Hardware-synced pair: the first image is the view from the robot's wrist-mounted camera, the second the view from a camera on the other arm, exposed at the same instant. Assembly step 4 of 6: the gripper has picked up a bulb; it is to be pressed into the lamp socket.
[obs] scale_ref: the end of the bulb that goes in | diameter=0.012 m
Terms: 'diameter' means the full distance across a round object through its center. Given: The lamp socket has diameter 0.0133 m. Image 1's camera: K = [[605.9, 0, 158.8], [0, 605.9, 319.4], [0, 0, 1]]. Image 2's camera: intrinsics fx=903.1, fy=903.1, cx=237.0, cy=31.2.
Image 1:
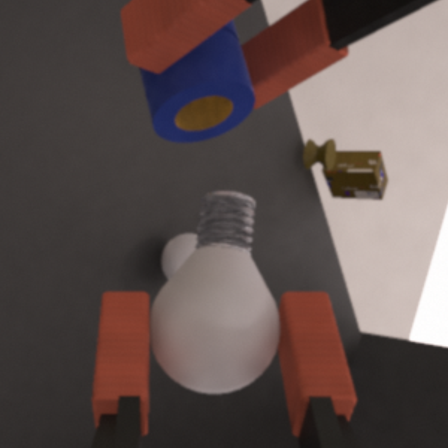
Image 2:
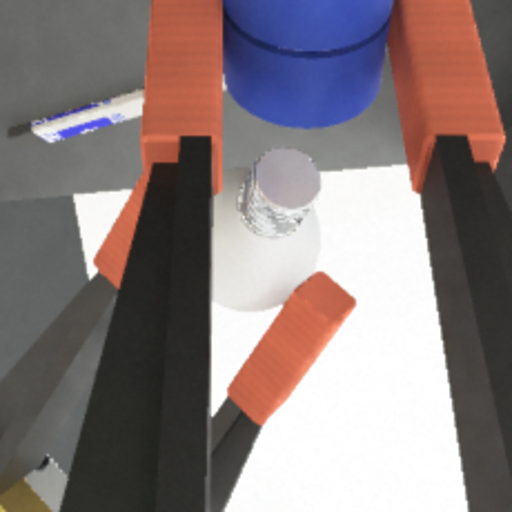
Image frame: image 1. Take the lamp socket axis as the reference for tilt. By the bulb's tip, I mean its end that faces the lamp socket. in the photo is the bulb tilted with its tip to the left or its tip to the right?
right
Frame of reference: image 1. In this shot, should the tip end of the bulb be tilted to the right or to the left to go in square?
It should be tilted to the left.
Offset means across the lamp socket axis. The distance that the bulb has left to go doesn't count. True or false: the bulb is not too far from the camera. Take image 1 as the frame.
True
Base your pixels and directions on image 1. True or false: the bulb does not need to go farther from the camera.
False
